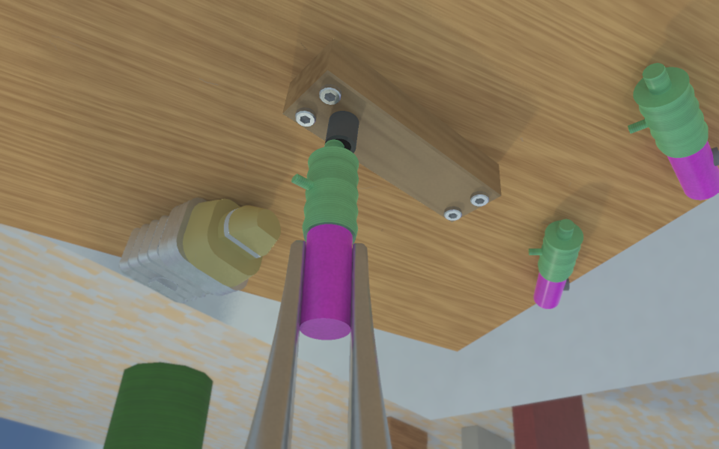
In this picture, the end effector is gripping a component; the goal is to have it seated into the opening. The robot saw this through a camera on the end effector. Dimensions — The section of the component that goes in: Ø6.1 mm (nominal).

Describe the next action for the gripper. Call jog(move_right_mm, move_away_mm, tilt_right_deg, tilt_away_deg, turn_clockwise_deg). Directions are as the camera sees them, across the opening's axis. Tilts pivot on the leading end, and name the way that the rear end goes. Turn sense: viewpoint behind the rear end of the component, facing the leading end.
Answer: jog(1.8, 0.0, -4, 0, 0)
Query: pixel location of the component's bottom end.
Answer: (334,146)
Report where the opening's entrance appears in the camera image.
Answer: (340,146)
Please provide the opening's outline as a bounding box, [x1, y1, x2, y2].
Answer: [329, 138, 351, 153]
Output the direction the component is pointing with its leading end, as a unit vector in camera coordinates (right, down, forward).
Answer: [0.01, -0.81, 0.59]
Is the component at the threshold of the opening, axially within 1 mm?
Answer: yes
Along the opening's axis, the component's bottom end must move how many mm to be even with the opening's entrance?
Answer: 0.3 mm
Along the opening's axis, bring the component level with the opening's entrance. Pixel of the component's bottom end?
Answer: (334,145)
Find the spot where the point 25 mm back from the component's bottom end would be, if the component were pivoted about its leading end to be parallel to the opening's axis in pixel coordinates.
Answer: (324,211)
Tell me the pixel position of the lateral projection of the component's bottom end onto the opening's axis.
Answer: (340,147)
